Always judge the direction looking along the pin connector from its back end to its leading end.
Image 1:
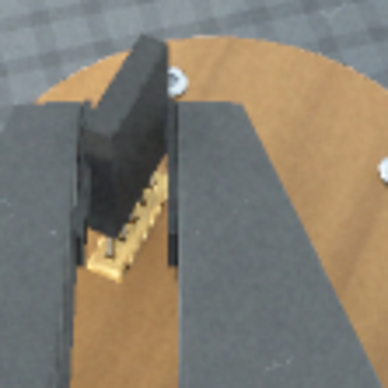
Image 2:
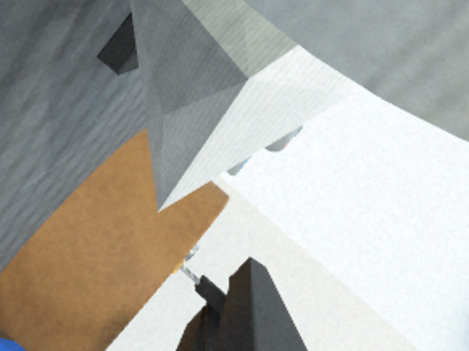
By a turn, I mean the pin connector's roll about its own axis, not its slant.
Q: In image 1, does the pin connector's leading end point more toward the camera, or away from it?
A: Away

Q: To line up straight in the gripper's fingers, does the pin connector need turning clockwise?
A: No
